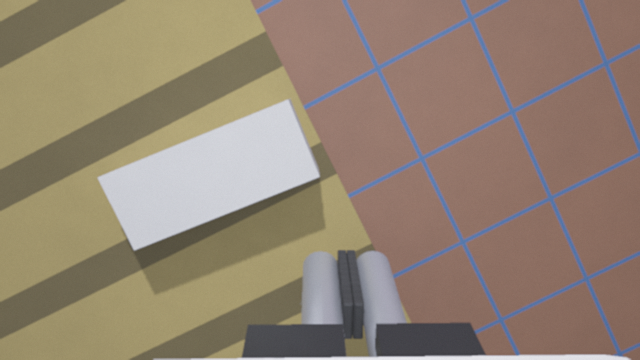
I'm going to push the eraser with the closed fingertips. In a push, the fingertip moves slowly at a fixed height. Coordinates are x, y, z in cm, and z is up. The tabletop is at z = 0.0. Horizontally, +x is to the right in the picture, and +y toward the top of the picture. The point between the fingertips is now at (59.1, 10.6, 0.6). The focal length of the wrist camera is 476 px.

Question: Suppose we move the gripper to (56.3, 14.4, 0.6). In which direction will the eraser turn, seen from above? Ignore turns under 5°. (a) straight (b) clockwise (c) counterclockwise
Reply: c

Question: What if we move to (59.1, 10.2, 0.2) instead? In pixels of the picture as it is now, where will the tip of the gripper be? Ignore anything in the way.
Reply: (344, 271)

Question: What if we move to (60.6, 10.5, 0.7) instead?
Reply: (395, 268)

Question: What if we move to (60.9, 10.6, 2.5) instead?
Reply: (420, 290)
